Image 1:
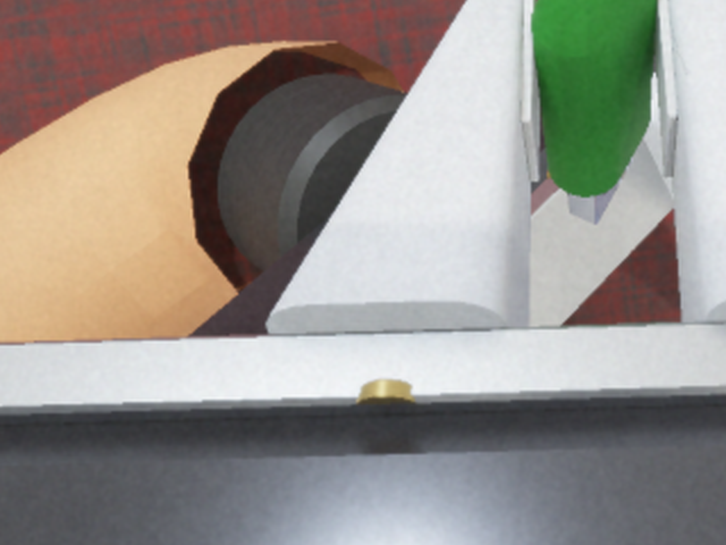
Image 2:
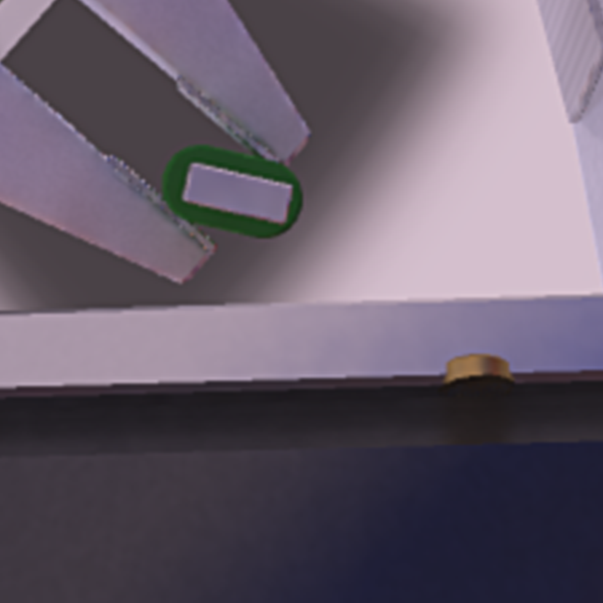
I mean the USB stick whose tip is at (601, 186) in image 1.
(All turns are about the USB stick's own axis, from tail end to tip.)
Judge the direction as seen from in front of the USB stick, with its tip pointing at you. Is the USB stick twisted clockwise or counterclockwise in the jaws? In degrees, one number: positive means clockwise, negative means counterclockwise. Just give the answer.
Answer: -28

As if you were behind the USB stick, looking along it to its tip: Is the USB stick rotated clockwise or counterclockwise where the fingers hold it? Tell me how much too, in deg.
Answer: clockwise, 28°

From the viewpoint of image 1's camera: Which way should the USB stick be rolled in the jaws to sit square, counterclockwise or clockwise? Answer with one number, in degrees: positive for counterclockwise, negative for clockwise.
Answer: 28
